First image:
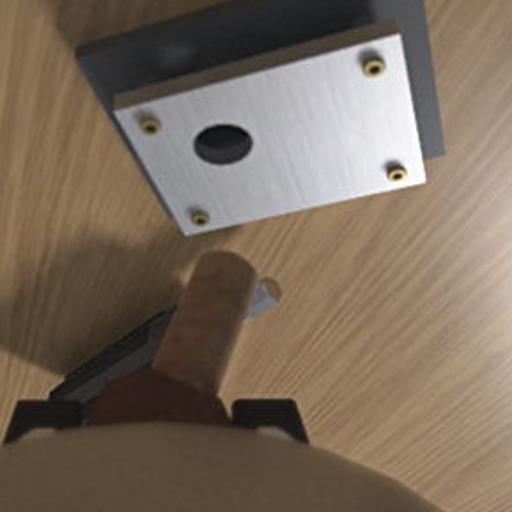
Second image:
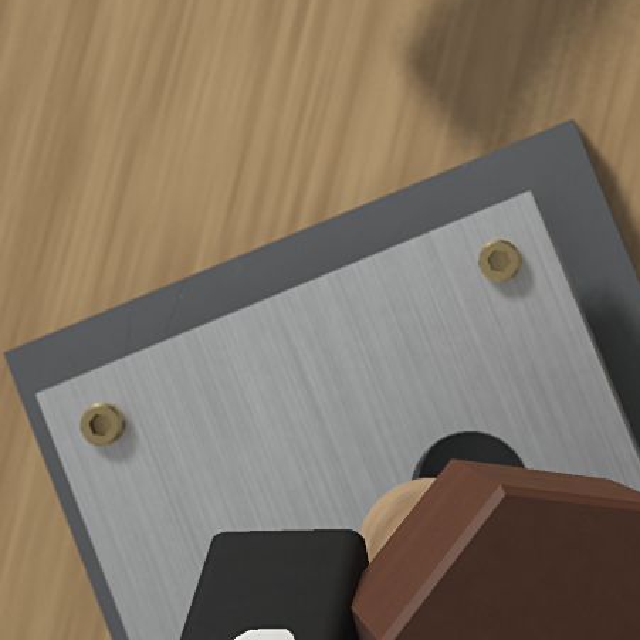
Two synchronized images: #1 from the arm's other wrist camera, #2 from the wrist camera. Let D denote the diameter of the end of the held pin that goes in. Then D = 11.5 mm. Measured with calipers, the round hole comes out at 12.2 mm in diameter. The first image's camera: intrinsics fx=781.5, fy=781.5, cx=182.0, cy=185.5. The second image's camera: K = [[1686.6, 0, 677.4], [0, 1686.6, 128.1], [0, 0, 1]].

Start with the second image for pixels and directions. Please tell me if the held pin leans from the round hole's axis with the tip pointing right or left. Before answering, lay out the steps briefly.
Tip at [422, 545]
30 mm back along its center line: [511, 617]
If it were straight, that would be at [346, 627]
The difference has a component of 160.6 px right
At about 14.97 px/mm, that's 160.6 / 14.97 = 10.7 mm
Its rear end leans asin(10.7 / 30) = 21° that way, so its tip points left
Answer: left
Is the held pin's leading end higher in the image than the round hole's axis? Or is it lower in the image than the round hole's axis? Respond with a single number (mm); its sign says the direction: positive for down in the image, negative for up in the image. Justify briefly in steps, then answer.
Tip at [422, 545], round hole at [470, 491]
Gap along the axis ≈ 29.7 mm
Pushed straight in, it lands at [471, 491]
Its miss has a component of 0.0 px down in the image
Scale that way ≈ 9.98 px/mm
Offset = 0.0 / 9.98 = 0.0 mm
Answer: 0.0
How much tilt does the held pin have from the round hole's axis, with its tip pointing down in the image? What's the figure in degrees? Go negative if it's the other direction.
1
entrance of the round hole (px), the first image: [222, 145]
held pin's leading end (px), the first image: [230, 265]
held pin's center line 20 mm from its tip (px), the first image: [192, 360]
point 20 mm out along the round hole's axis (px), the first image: [228, 222]
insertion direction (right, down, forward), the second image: [0.02, 0.06, 1.00]
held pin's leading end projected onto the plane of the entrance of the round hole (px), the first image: [222, 145]
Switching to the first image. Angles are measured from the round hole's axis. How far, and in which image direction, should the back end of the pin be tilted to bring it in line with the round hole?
21° to the right
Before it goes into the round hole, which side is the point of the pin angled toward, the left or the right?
It's angled toward the right.
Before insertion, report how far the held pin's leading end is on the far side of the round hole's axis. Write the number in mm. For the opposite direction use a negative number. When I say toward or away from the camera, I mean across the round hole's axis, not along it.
0.0
